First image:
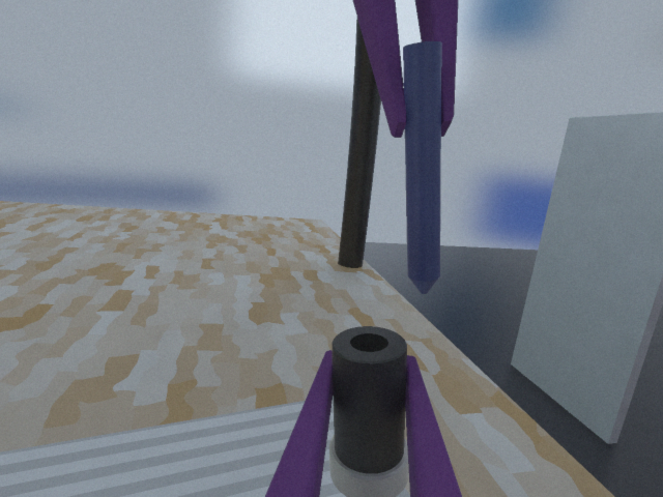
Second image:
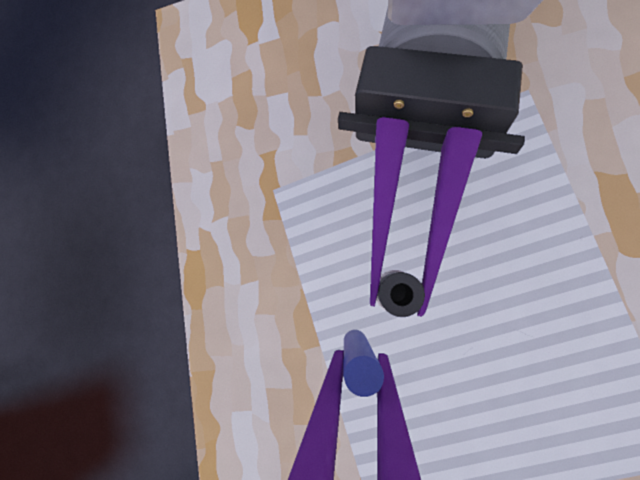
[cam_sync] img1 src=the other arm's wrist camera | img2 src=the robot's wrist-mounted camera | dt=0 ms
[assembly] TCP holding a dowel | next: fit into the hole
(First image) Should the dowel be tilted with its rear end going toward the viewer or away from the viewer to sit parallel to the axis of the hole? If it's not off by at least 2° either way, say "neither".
Away
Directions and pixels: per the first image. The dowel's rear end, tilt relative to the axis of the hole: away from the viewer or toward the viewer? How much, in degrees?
3° toward
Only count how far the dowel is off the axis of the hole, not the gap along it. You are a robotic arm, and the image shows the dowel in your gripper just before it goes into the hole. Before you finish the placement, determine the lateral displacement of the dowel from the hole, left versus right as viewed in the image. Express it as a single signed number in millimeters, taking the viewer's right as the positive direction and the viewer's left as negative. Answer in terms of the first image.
+15.2 mm
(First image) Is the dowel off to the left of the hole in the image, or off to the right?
It's off to the right.
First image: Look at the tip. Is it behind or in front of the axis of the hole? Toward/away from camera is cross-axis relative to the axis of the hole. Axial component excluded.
Behind
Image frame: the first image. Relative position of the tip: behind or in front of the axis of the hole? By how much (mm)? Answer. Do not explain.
23.6 mm behind
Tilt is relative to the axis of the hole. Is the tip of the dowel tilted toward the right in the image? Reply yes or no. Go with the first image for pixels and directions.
yes
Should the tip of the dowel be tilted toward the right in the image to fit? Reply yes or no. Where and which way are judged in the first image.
no
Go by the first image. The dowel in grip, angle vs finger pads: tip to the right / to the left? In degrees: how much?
3° right
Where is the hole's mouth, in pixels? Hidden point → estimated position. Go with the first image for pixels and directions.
(369, 342)
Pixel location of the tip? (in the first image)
(423, 292)
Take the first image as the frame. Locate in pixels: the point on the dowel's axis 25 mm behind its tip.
(423, 214)
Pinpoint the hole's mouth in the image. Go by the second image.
(401, 294)
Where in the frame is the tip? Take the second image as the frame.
(354, 339)
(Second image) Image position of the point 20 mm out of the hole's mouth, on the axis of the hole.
(406, 297)
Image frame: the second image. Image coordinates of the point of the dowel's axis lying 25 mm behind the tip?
(356, 348)
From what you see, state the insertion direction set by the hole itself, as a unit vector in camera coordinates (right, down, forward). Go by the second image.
[0.11, 0.09, 0.99]
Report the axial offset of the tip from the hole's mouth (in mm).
5.6
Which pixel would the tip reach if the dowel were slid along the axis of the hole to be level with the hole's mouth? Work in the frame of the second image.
(355, 337)
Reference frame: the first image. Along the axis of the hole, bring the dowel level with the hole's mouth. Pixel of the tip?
(423, 309)
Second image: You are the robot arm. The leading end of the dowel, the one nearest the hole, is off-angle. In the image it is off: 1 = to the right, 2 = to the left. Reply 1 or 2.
2
